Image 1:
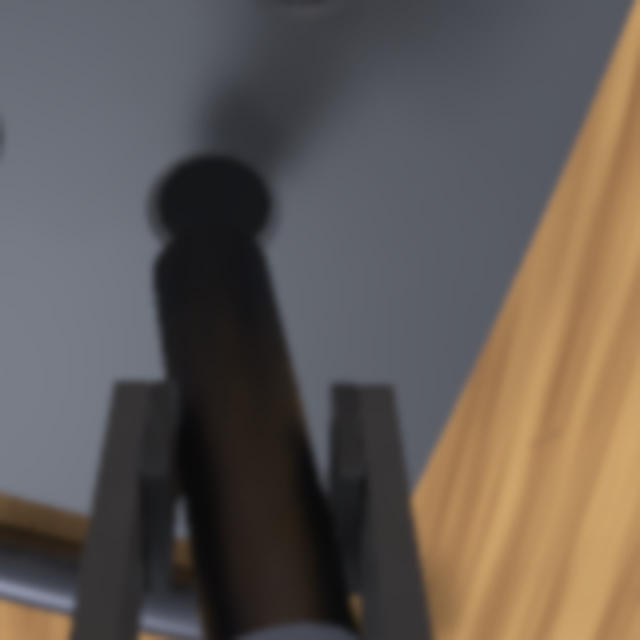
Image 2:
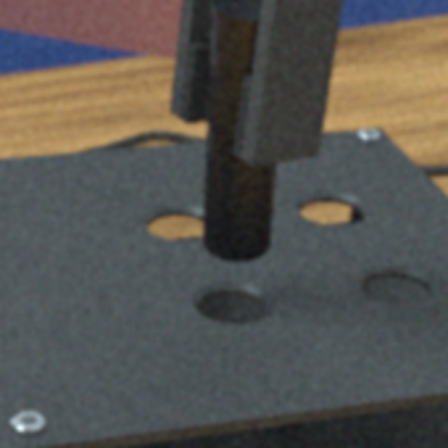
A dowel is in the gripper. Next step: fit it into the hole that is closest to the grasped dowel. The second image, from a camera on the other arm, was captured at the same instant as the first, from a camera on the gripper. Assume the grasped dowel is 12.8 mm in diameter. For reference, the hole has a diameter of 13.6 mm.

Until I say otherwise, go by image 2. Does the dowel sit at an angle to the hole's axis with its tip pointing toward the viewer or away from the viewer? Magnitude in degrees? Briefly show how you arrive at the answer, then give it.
If it were straight, the dowel would be seen about 62° from end-on
It's seen about 51° from end-on
Its back end leans 62 - 51 = 11° toward the viewer, so its tip points away from the viewer
So: 11° away
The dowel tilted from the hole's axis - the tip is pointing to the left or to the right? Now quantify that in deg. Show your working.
Tip at (236, 240)
30 mm back along its center line: (244, 106)
If it were straight, that would be at (247, 90)
The difference has a component of 2.5 px to the left
At about 5.71 px/mm, that's 2.5 / 5.71 = 0.4 mm
Its back end leans asin(0.4 / 30) = 1° that way, so its tip points to the right
So: 1° right
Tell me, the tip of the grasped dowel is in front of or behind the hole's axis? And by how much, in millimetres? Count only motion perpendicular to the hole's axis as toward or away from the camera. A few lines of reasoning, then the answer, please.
Image 2: tip at (236, 240), hole at (233, 302)
Image 1: tip at (210, 272), hole at (214, 210)
Let g be the gap along the axis, d the offset away from image 2's camera, and s the offset to the right in image 2
s ≈ -0.2 mm
In image 2 it looks 11.3 mm out along the axis: 0.87 g + 0.49 d = 11.3
In image 1 it looks 0.0 mm across the axis (right is positive): -0.83 d + 0.55 s = 0.0
Solving: g = 13.1 mm, d = -0.1 mm
So: 0.1 mm in front
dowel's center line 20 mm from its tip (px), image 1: (234, 402)
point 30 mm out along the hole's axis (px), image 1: (203, 361)
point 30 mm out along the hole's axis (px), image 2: (243, 157)
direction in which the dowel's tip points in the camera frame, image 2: [-0.04, 0.80, 0.59]
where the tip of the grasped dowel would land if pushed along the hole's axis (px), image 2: (232, 302)
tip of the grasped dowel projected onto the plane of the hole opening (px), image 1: (214, 212)
